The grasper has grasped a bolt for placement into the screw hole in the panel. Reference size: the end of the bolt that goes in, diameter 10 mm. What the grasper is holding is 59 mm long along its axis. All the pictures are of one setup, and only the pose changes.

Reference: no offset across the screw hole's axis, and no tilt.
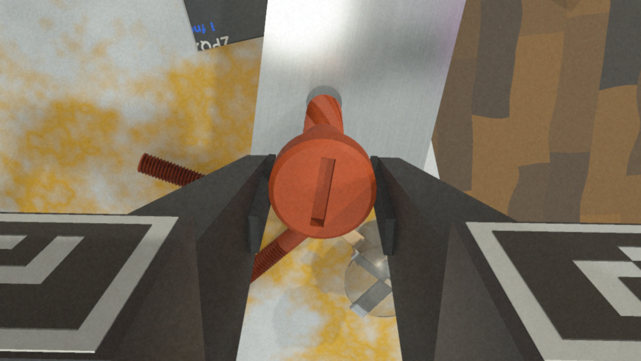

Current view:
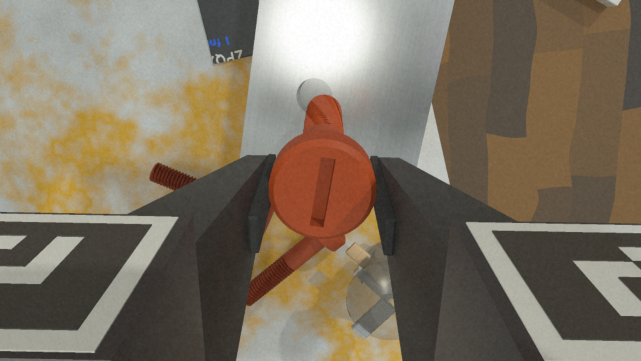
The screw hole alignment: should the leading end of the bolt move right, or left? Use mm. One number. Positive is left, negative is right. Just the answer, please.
3.9
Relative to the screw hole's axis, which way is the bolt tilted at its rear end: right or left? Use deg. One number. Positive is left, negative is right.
-6
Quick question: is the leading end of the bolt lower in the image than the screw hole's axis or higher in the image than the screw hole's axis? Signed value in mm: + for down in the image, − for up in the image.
3.1
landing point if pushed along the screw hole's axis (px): [327, 106]
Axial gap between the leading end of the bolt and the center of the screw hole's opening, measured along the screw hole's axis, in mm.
Unclear when looking along the axis: roughly 0 to 16 mm. A side view would help.

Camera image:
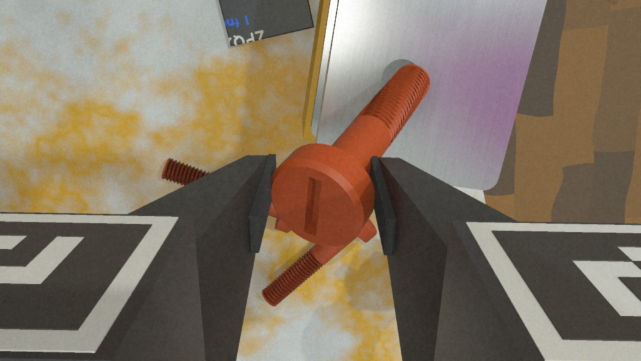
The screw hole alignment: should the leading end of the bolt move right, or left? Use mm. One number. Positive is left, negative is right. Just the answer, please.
2.2
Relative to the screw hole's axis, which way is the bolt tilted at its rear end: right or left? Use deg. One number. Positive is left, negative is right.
28
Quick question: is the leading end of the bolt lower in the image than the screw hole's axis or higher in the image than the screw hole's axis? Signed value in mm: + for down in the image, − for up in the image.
0.0
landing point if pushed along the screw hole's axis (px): [408, 79]
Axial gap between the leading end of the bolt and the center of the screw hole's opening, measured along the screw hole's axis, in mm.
Unclear when looking along the axis: roughly 0 to 10 mm. A side view would help.

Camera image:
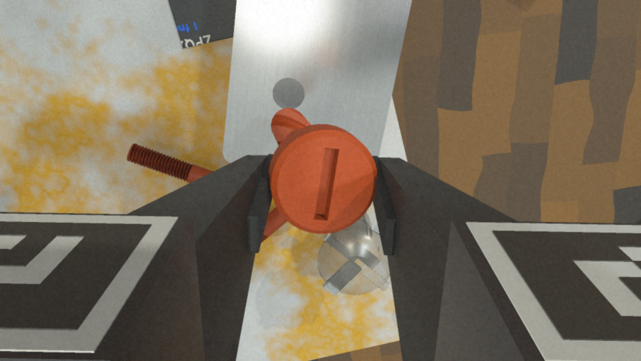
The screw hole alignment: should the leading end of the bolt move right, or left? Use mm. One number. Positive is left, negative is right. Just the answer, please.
1.9
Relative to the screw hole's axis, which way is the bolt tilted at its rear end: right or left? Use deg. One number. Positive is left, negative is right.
-11
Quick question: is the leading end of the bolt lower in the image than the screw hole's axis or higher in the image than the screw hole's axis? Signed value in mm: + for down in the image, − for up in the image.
2.6
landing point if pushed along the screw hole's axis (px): [294, 101]
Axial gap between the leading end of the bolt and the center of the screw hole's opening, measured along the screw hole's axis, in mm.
Unclear when looking along the axis: roughly 18 to 36 mm. A side view would help.

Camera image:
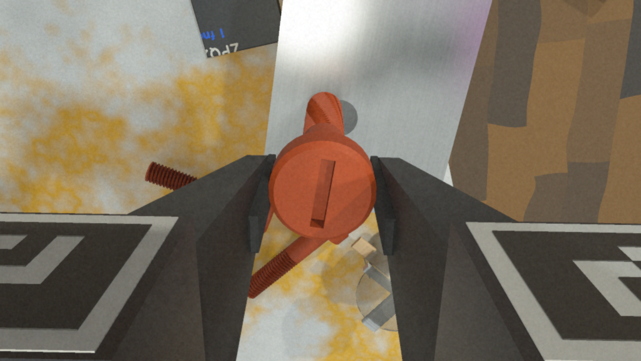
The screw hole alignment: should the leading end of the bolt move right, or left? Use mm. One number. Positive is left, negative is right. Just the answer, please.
-4.2
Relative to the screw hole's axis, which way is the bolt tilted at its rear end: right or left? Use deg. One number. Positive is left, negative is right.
-1
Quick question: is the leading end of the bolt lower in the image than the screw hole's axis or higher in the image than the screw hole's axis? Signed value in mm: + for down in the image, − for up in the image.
-3.5
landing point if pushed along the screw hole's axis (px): [324, 106]
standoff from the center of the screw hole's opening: 2.5 mm

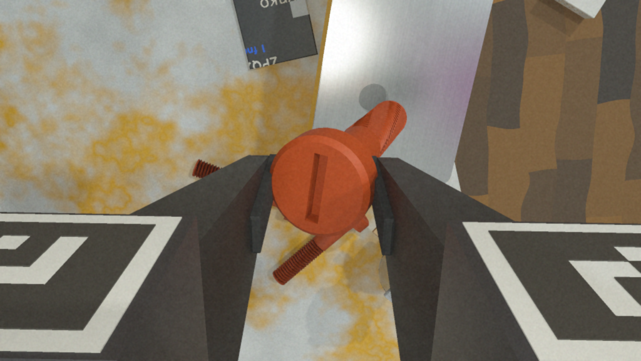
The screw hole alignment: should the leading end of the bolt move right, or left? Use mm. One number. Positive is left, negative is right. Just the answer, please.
0.2
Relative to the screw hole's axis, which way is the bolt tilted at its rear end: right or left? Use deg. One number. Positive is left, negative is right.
20
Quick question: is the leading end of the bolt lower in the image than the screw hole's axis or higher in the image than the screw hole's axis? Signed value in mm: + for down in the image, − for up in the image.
-0.2
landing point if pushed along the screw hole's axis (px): [374, 98]
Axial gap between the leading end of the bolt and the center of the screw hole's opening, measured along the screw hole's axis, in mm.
Unclear when looking along the axis: roughly 32 to 52 mm. A side view would help.

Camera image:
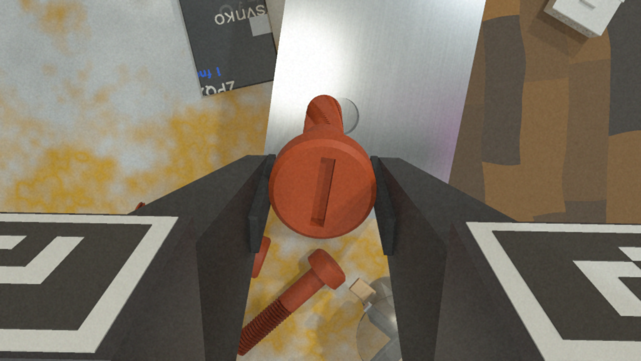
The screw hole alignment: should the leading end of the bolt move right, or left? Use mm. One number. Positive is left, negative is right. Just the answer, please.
-4.7
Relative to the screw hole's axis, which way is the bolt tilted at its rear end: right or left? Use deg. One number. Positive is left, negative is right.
1
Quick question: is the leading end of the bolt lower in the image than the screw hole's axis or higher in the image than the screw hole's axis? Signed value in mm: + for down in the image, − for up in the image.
-1.6
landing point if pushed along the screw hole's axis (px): [323, 110]
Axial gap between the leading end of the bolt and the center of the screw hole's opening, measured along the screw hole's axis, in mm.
Unclear when looking along the axis: roughly 0 to 7 mm. A side view would help.

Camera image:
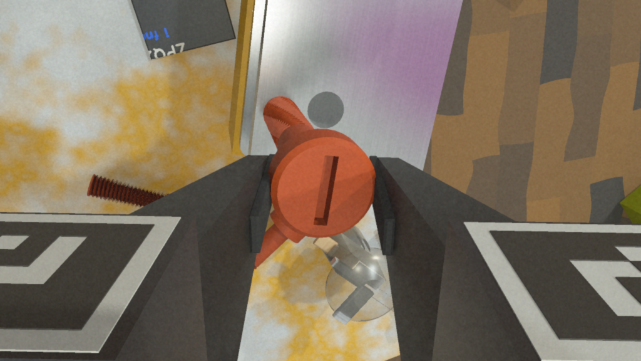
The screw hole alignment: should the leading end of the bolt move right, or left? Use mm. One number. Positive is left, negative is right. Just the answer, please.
-13.4
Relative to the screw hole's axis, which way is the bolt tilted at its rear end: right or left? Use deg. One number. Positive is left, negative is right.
0
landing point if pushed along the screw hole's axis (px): [279, 111]
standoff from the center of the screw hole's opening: 1.7 mm
